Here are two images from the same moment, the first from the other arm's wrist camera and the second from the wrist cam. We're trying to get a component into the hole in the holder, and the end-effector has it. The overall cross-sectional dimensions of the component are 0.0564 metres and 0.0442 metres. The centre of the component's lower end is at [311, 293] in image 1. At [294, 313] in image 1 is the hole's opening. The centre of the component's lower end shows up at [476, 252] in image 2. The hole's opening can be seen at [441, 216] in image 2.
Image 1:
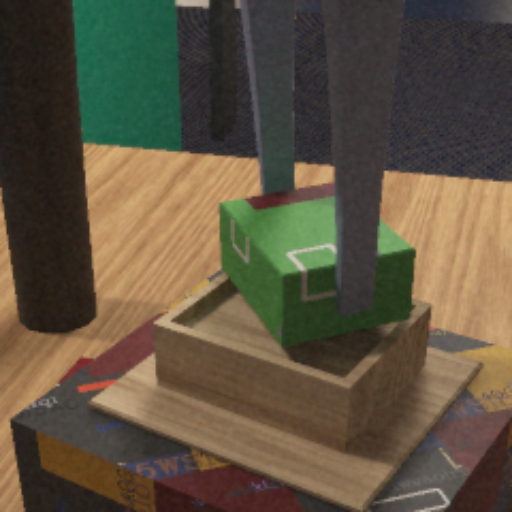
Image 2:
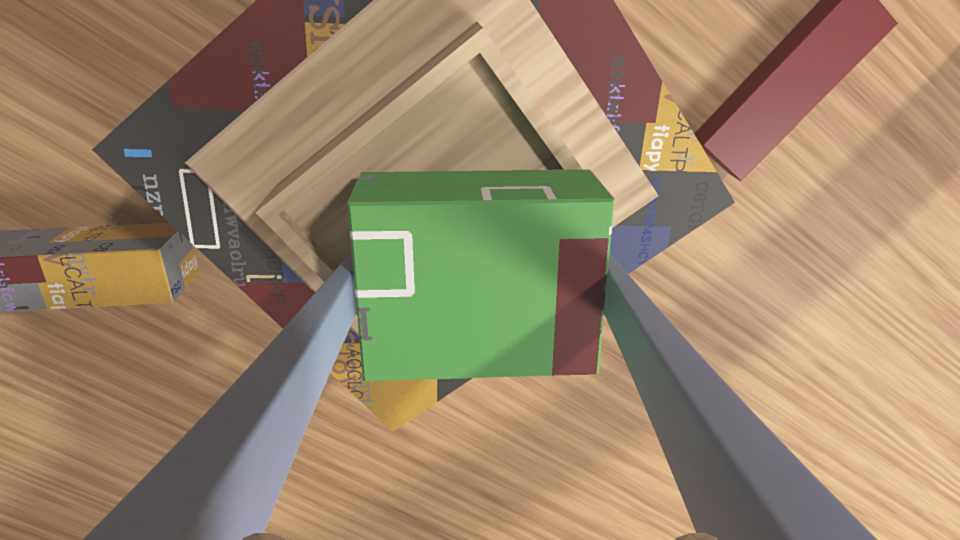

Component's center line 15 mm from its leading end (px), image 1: [311, 253]
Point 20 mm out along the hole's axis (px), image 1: [295, 258]
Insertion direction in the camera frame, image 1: [0.02, 0.83, 0.55]
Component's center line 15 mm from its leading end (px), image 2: [479, 276]
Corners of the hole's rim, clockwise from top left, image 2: [277, 214], [480, 52], [598, 217], [409, 350]
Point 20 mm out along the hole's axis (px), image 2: [442, 246]
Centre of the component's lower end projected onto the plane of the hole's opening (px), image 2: [476, 251]
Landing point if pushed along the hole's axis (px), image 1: [310, 295]
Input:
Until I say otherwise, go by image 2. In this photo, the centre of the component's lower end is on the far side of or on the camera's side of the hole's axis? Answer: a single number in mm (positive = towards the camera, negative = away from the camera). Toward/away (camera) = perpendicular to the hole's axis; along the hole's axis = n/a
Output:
-10.6
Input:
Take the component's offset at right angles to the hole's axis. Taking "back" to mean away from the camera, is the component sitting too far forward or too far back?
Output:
too far back
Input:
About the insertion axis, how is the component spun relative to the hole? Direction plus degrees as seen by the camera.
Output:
CW 37°
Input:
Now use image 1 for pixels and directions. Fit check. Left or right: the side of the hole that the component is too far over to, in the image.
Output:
Right
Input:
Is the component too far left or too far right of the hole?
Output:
right
